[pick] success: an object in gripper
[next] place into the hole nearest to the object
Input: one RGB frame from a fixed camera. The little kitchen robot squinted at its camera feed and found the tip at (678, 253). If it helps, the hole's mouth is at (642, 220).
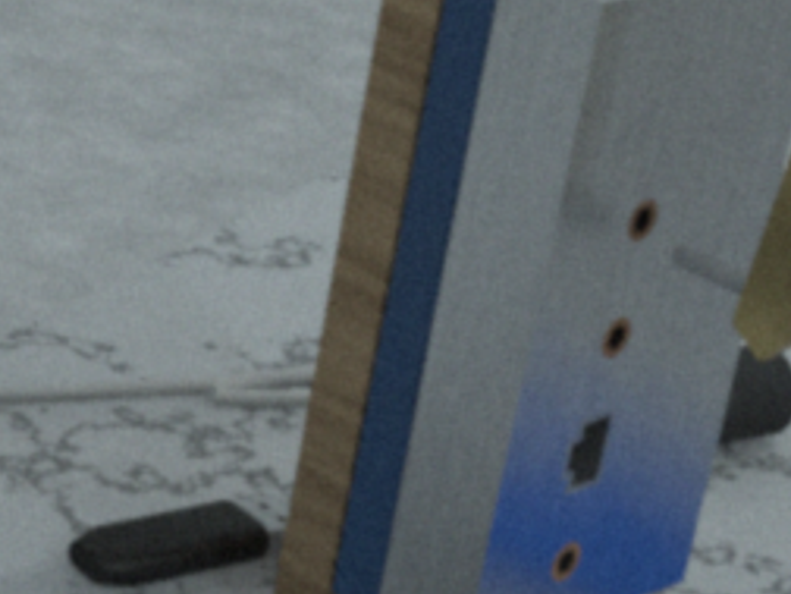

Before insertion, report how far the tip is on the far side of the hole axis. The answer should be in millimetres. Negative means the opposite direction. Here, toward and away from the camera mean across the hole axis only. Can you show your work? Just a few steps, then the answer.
Tip at (678, 253), hole at (642, 220)
Gap along the axis ≈ 7.8 mm
Pushed straight in, it lands at (639, 236)
Its miss has a component of 3.9 px away from the camera
Scale that way ≈ 3.22 px/mm
Offset = 3.9 / 3.22 = 1.2 mm
Answer: 1.2
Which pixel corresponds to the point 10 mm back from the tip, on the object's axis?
(728, 276)
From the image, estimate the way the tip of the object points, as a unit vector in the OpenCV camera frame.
[-0.61, -0.36, 0.70]
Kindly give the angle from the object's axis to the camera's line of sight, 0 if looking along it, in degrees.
60°
